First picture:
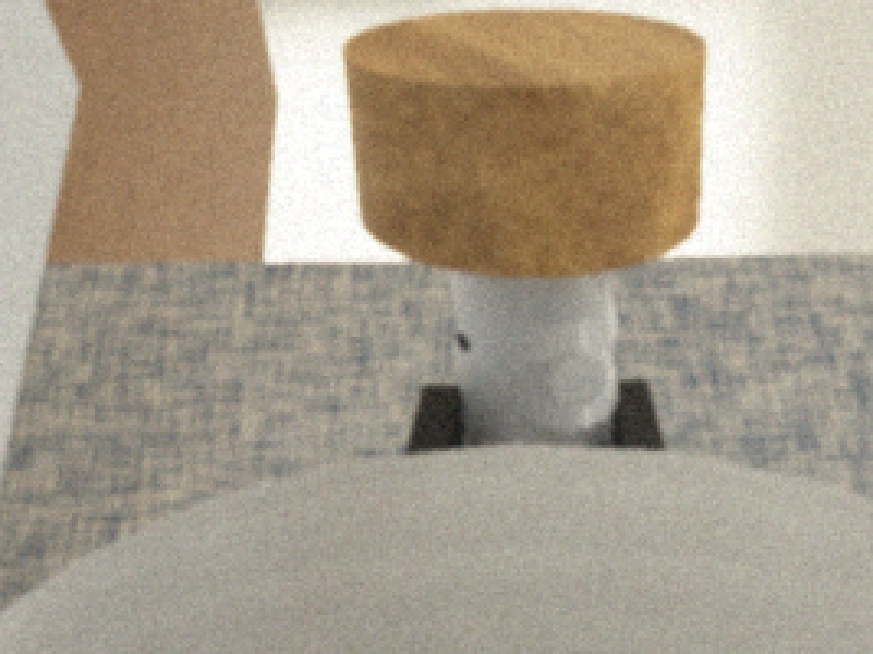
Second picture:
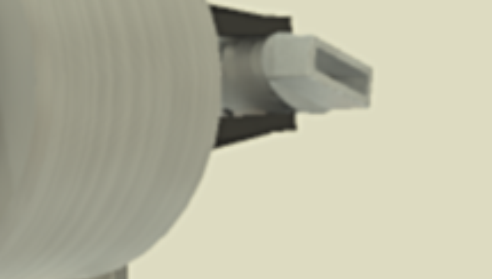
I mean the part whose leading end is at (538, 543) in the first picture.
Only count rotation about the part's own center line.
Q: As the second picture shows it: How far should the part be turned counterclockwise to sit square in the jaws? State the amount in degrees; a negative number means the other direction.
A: 16.5
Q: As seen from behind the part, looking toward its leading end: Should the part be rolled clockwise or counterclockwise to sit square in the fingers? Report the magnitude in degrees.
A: clockwise, 16.5°
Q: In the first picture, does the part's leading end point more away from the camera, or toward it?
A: away
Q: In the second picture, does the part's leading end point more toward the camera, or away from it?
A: toward
